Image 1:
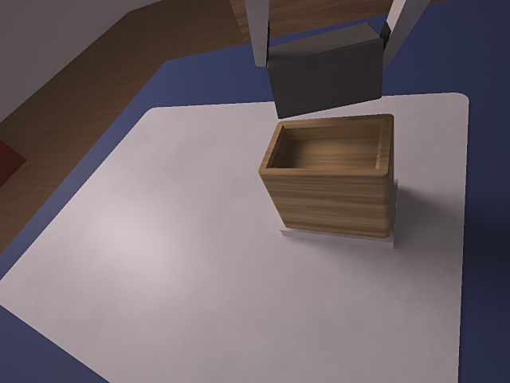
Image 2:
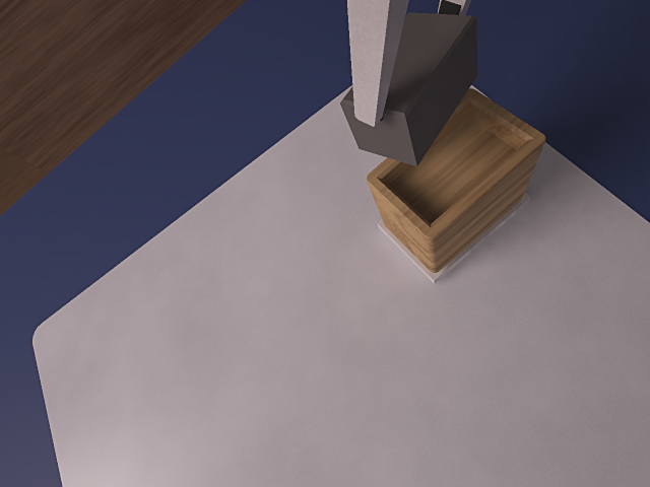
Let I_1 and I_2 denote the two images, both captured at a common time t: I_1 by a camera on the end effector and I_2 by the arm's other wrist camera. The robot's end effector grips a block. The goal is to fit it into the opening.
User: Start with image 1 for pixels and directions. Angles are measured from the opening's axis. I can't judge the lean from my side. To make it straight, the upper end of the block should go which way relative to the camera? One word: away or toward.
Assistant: toward
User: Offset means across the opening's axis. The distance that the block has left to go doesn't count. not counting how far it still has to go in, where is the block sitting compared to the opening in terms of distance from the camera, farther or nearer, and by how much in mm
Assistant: farther, 15 mm
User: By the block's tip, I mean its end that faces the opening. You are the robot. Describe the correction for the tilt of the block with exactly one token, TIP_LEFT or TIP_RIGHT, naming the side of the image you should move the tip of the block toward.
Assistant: TIP_RIGHT
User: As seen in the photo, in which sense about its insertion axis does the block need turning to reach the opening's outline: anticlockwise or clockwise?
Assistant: clockwise
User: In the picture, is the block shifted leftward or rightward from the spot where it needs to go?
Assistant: It's shifted rightward.
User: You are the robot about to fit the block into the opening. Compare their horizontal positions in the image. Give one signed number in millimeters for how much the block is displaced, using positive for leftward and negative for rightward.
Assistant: -5 mm
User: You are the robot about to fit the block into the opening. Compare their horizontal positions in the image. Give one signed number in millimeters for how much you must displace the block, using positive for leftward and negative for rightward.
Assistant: +5 mm
